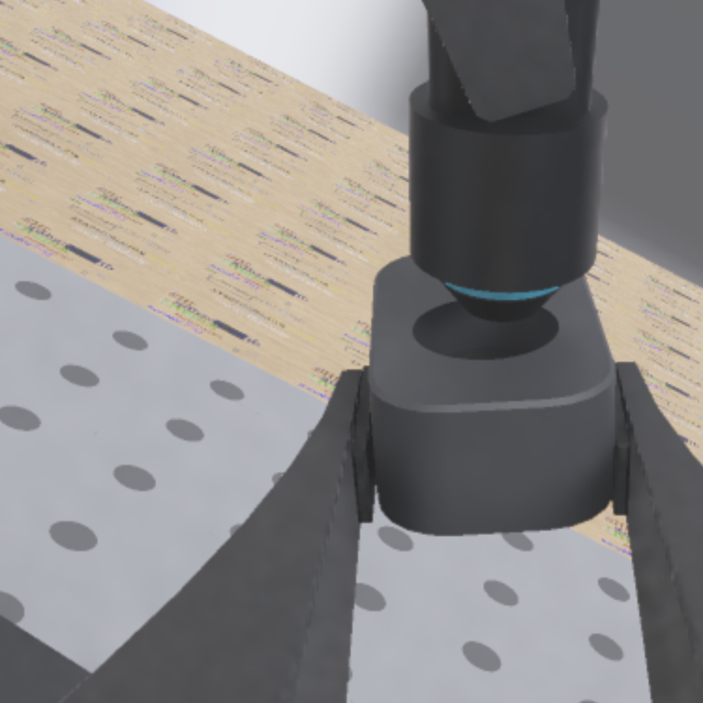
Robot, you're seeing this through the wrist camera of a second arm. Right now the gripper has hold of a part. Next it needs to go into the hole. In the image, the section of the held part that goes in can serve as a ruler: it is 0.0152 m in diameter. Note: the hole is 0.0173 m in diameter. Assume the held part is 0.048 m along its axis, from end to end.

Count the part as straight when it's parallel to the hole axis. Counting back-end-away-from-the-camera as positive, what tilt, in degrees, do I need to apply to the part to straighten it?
4 degrees

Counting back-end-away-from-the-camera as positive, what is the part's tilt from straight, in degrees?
-4 degrees

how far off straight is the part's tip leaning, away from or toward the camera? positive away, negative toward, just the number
+4°

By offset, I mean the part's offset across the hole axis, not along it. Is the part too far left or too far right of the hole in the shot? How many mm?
Right, 1.9 mm

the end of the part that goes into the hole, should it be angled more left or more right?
right

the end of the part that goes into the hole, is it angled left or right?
left
